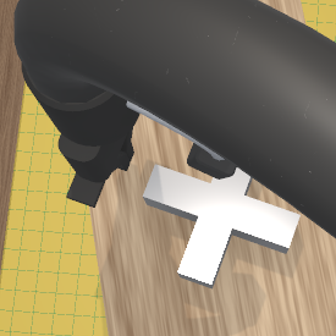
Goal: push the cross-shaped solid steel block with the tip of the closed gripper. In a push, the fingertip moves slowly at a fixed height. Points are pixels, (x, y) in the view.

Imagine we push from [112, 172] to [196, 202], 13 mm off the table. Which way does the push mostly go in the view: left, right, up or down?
right

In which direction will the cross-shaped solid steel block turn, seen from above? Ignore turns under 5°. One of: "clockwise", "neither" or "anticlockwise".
neither
